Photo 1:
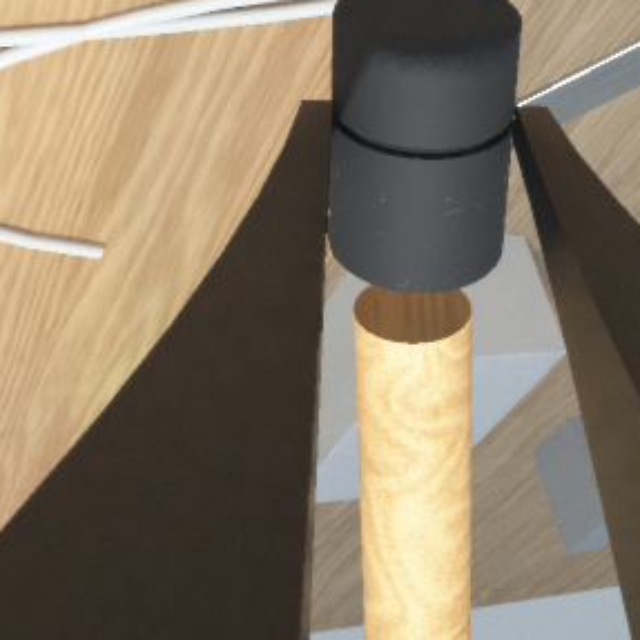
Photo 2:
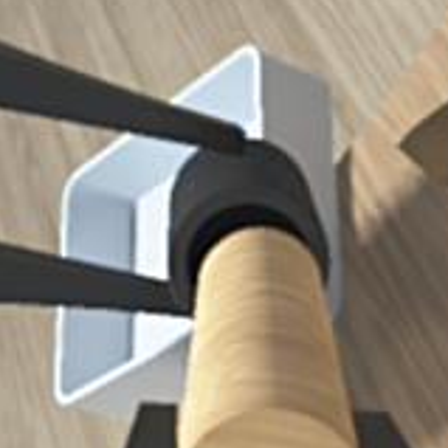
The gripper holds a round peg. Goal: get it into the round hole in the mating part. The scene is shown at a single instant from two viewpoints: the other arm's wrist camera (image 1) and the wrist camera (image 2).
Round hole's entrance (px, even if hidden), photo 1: (415, 241)

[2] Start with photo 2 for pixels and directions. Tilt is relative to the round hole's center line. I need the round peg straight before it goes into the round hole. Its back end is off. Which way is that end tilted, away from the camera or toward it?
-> Toward the camera.

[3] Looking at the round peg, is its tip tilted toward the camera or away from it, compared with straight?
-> away
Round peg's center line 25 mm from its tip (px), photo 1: (414, 440)
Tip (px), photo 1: (412, 307)

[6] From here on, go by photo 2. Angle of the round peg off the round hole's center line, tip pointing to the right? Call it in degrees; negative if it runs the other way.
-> 1.6
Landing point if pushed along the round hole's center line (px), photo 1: (416, 236)
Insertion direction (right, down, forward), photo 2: [0.02, -0.24, 0.97]
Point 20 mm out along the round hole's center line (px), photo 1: (409, 350)
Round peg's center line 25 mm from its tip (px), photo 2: (262, 332)
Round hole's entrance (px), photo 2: (248, 263)

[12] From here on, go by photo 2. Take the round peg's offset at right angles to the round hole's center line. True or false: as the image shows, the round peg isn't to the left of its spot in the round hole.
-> True

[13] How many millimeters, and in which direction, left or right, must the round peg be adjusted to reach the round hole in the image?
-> 1 mm, left
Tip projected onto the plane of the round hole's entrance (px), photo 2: (256, 264)
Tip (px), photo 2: (260, 288)
